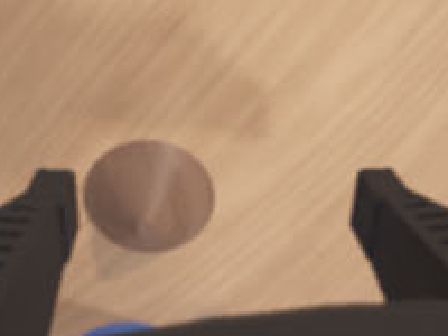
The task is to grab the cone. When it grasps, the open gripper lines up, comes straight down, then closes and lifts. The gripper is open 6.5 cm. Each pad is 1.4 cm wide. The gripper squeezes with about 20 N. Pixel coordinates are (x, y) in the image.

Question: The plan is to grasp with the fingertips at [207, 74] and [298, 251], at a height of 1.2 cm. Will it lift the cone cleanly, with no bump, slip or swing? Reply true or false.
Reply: false
